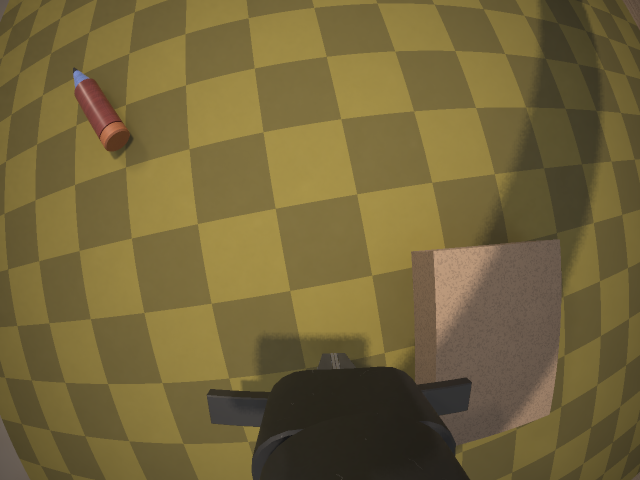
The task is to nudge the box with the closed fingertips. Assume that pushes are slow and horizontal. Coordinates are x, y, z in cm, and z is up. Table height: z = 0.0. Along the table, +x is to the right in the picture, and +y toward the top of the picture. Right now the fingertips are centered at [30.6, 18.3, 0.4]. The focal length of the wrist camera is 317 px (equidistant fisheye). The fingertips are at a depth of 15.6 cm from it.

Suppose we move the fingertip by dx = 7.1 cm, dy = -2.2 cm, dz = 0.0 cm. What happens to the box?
It slides, and turns counterclockwise by about 25° (seen from above).
